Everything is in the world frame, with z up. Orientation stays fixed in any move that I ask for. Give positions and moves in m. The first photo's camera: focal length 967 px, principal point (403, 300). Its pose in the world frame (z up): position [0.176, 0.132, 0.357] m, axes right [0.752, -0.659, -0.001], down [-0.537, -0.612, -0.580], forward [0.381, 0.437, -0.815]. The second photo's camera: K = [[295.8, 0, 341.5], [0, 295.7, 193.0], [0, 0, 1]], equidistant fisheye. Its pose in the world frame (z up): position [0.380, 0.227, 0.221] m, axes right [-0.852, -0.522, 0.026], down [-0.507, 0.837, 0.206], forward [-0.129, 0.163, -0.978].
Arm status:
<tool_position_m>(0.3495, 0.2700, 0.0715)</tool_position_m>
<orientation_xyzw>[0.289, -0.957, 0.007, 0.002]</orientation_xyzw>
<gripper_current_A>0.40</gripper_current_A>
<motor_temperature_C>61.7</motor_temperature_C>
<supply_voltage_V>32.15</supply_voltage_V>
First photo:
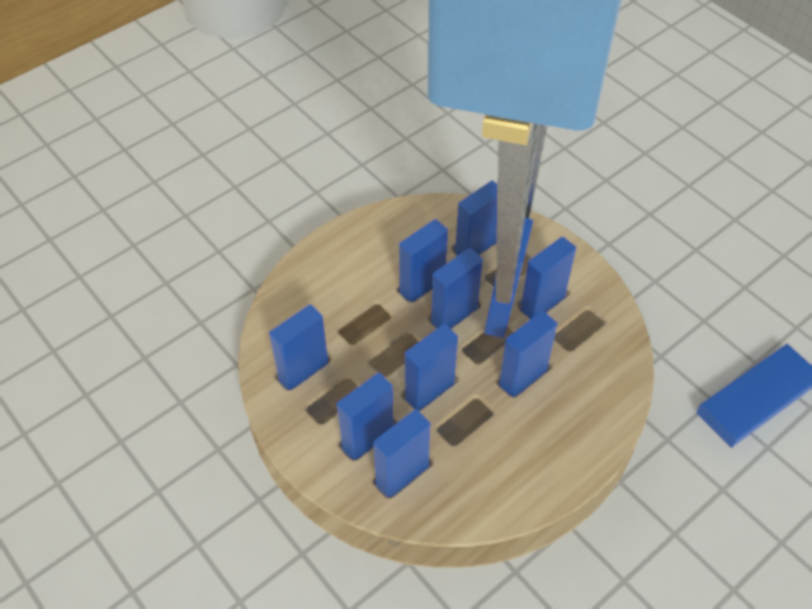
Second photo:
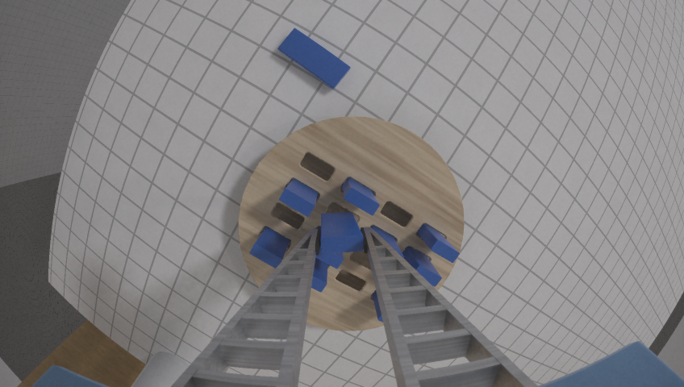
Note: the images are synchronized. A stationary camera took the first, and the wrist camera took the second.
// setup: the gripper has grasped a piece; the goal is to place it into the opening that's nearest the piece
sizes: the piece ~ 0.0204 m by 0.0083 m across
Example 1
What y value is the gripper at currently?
0.2700 m
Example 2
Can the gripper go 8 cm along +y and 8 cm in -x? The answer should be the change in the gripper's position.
(-0.0800, 0.0800, 0.0000)
